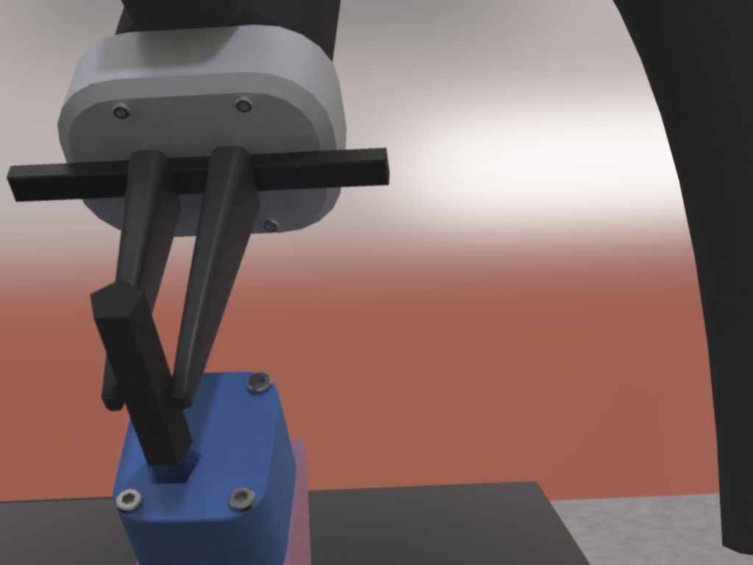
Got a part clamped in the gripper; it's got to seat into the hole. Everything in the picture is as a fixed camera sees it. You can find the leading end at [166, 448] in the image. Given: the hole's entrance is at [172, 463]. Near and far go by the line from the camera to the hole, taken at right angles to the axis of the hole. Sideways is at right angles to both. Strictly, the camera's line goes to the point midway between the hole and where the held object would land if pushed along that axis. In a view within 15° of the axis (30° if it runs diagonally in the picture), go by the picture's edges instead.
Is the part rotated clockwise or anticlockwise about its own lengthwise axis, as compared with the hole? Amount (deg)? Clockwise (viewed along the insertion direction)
0 degrees
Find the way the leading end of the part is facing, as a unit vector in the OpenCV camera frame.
[0.11, 0.70, 0.70]
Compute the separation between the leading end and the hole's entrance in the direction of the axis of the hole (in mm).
6.1
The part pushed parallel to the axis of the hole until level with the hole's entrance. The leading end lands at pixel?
[172, 463]
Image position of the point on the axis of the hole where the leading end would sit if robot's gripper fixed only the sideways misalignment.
[167, 448]
